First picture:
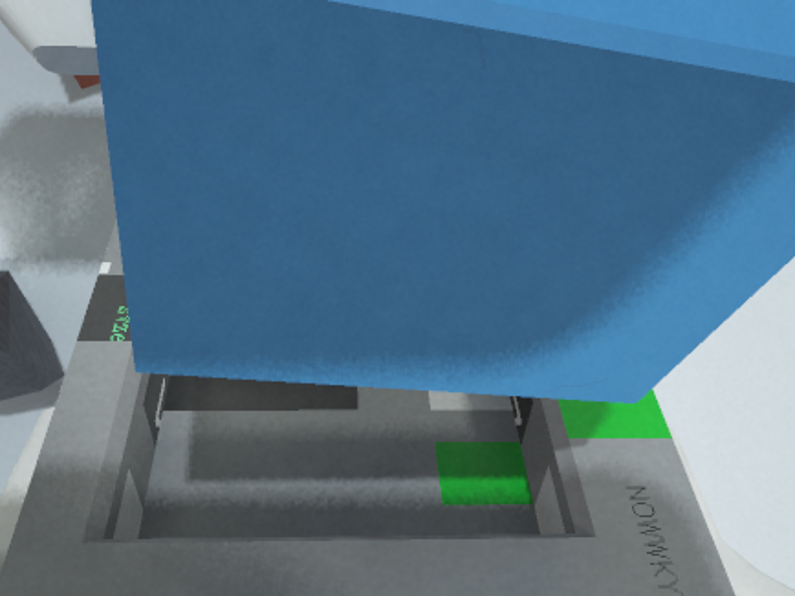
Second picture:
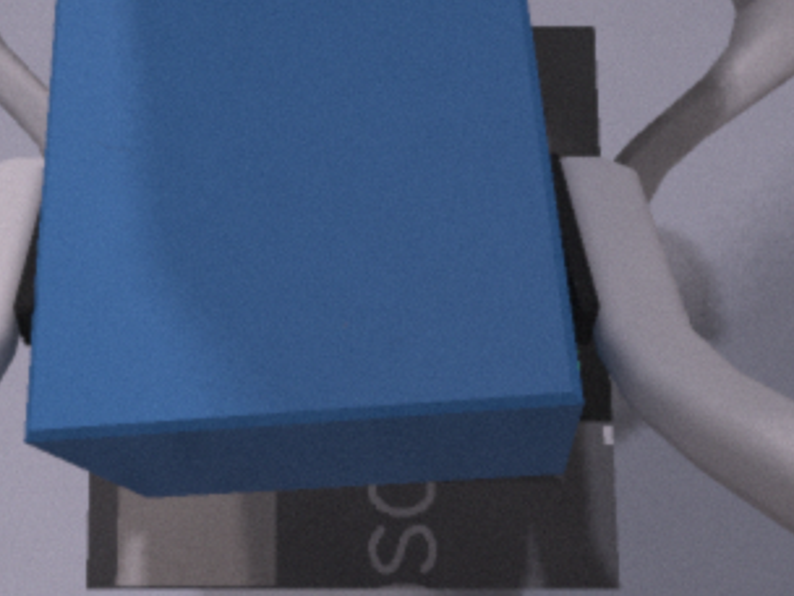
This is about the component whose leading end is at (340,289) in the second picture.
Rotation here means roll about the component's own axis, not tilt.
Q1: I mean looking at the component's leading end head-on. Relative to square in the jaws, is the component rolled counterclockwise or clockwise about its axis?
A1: clockwise
